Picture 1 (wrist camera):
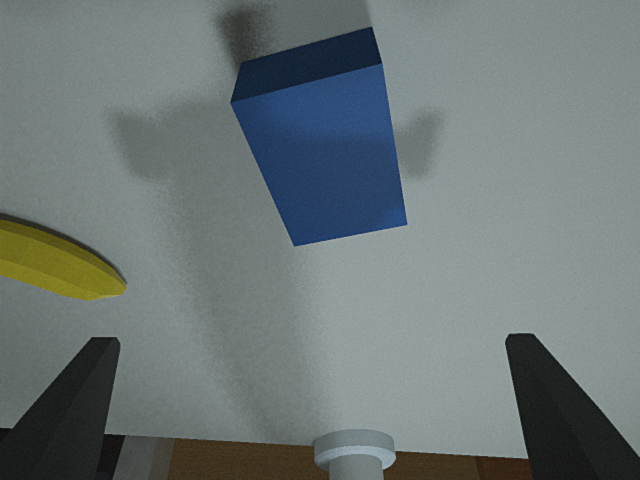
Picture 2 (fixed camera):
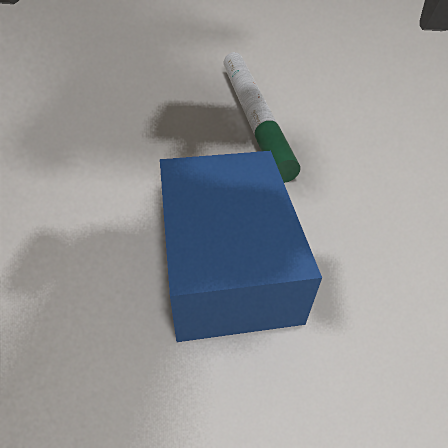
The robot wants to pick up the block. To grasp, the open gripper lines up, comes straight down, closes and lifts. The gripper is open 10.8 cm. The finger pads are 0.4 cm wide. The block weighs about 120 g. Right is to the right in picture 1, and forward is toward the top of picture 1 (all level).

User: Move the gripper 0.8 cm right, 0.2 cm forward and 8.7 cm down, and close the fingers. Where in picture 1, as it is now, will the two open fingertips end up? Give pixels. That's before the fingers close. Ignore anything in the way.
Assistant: (202, 152) and (460, 151)

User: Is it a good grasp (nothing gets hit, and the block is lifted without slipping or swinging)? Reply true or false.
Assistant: true
